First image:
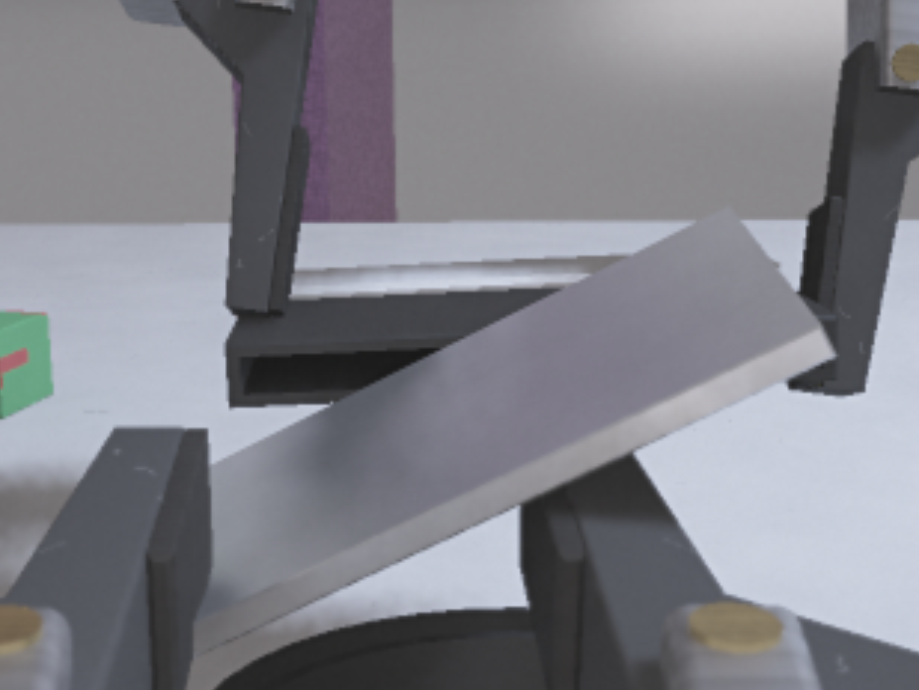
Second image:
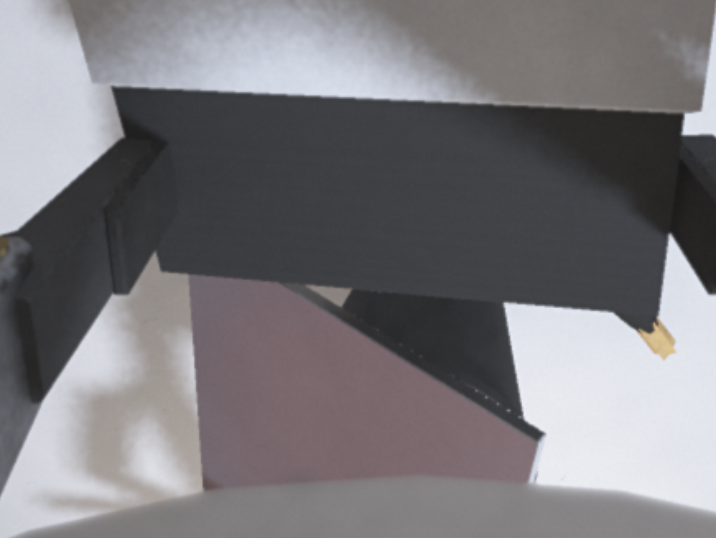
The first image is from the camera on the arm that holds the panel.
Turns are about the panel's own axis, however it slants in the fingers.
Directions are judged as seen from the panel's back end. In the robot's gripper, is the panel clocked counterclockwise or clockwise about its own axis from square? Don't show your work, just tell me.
Counterclockwise
